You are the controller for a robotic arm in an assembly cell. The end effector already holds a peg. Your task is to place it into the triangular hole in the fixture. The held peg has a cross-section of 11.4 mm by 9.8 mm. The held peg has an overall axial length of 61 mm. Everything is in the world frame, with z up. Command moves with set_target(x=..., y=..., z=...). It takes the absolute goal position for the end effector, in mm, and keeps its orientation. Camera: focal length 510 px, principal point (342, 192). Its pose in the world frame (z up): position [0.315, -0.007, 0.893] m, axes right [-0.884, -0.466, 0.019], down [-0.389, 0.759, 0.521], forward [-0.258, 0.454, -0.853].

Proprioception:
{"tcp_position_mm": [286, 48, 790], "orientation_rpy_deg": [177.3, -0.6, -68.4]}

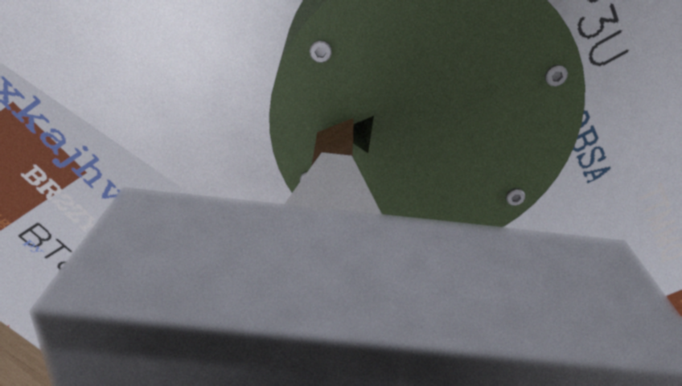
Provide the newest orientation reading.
[177.3, -0.6, -68.4]
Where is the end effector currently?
[286, 48, 790]
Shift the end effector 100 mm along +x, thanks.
set_target(x=386, y=48, z=790)
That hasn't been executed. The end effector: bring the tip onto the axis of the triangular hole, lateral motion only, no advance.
set_target(x=280, y=46, z=790)
